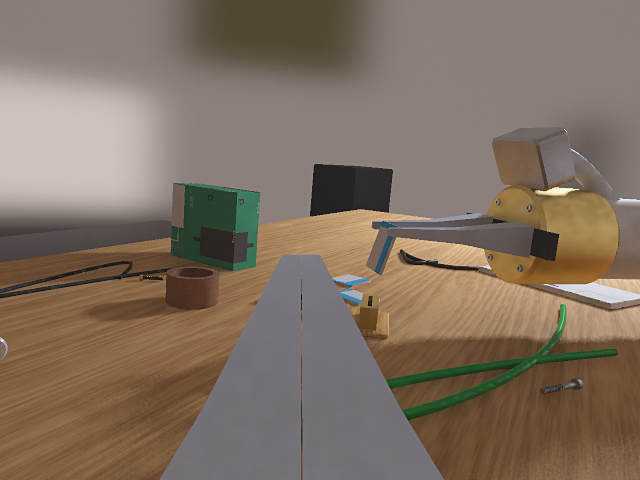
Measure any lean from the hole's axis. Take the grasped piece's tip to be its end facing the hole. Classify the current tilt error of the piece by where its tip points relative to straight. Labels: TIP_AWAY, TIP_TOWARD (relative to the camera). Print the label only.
TIP_TOWARD
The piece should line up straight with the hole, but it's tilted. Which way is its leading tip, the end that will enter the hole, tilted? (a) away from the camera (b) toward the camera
b
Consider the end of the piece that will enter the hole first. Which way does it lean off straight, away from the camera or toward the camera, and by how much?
Toward the camera, 6°
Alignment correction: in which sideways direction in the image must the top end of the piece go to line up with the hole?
Left
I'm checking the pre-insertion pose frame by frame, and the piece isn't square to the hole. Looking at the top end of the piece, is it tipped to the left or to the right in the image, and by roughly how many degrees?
To the right, about 15°
